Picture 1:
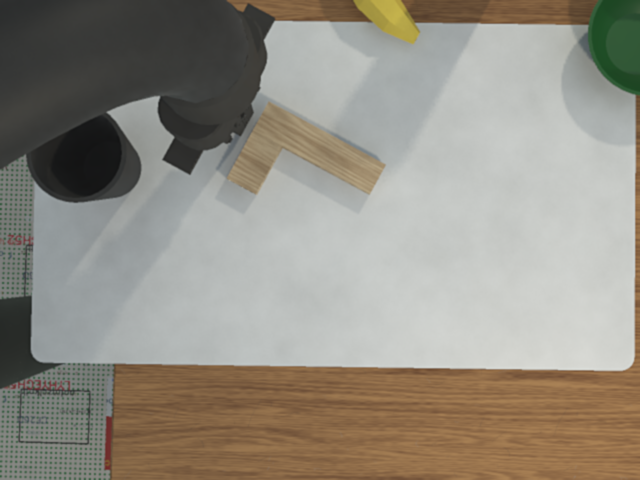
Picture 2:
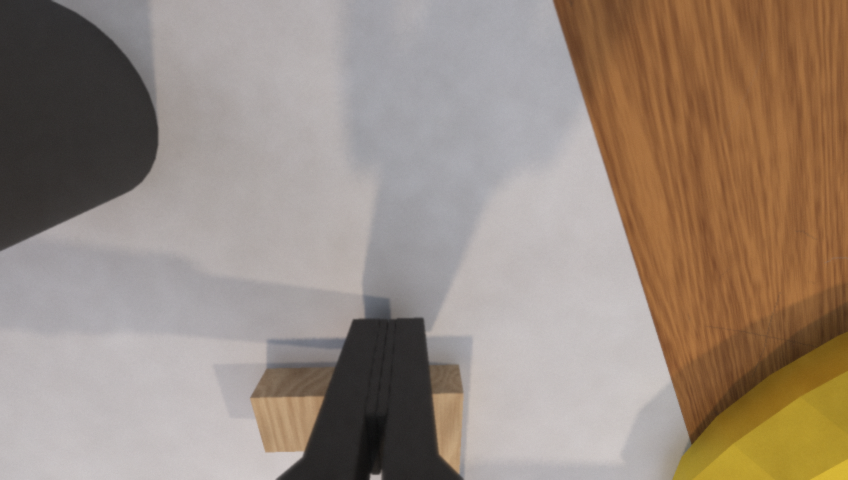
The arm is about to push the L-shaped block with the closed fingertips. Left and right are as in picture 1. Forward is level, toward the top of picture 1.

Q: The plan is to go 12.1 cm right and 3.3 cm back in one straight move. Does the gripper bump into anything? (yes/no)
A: yes
